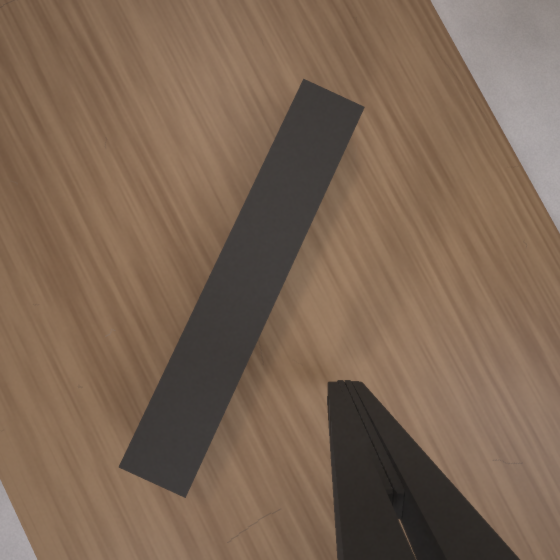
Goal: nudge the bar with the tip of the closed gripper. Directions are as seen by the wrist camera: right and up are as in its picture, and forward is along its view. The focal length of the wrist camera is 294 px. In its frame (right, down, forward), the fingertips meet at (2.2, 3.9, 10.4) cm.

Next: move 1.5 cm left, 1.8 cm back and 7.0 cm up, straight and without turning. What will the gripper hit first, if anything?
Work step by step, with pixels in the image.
Path of the gripper's tip: (343, 389) to (306, 173)
Height above the table: 0.7 cm to 2.8 cm
Nothing is in the way.
Answer: Nothing

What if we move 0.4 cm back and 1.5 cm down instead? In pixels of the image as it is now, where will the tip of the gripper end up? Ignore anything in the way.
(345, 439)

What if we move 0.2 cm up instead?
(343, 382)
